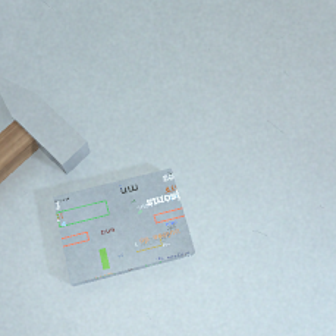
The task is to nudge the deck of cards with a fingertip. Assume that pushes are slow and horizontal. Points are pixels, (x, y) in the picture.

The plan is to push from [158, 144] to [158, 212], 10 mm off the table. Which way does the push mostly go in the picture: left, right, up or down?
down

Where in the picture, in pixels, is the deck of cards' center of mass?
[123, 226]

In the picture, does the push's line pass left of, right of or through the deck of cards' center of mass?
Right of it

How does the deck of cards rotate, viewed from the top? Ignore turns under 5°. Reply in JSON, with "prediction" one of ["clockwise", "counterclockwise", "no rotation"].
{"prediction": "clockwise"}
